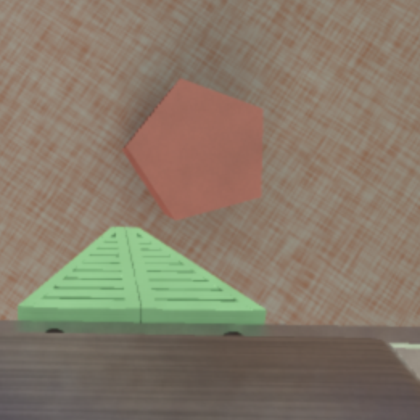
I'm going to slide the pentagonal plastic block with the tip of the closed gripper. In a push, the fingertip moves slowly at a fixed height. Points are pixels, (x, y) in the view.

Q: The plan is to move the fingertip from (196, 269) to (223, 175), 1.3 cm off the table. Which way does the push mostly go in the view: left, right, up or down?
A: up

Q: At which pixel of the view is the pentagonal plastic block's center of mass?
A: (193, 151)

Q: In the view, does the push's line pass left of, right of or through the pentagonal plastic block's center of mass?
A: Right of it

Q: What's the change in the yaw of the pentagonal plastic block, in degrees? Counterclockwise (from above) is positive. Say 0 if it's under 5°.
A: 16
